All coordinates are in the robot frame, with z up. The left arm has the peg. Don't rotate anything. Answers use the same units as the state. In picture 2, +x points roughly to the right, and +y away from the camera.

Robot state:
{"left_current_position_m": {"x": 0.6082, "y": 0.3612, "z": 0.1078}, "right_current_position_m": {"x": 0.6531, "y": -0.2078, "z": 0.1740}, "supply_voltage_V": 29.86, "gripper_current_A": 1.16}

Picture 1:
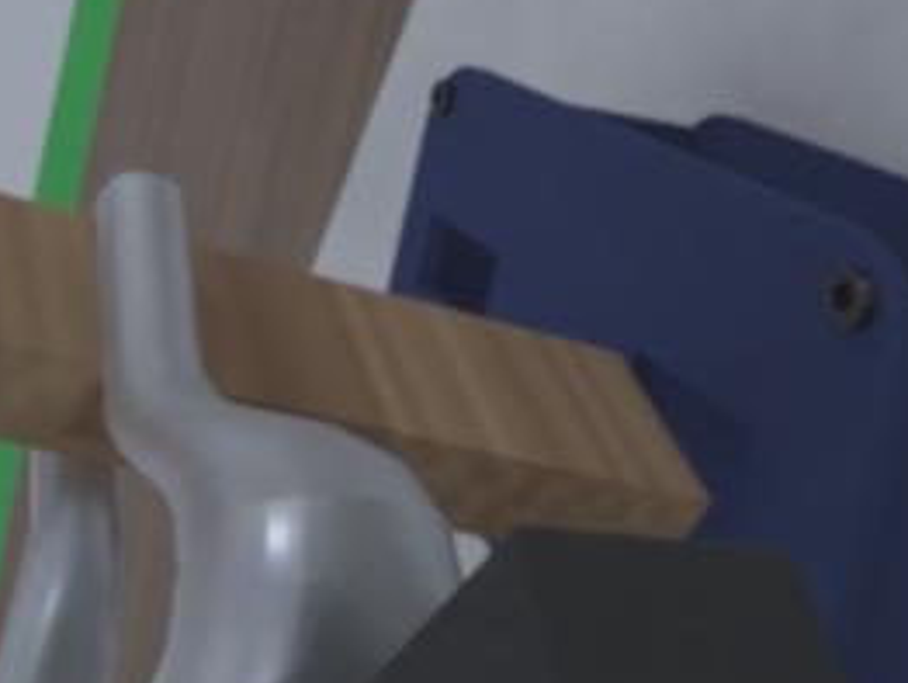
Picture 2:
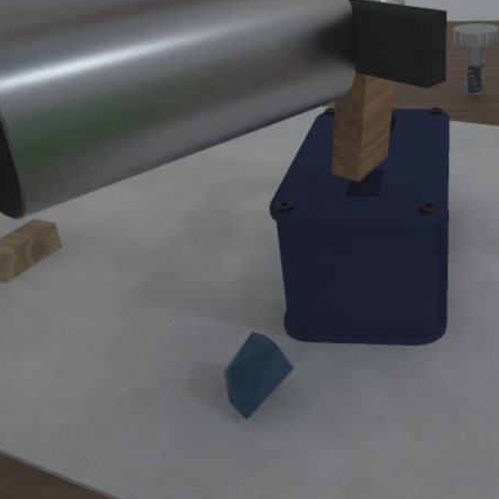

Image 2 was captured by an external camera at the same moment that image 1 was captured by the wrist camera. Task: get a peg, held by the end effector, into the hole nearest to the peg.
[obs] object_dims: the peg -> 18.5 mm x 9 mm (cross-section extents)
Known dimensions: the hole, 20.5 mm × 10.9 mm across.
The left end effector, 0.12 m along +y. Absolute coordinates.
{"x": 0.6082, "y": 0.4812, "z": 0.1078}

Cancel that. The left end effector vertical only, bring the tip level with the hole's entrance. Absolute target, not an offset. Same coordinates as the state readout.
{"x": 0.6082, "y": 0.3612, "z": 0.0990}
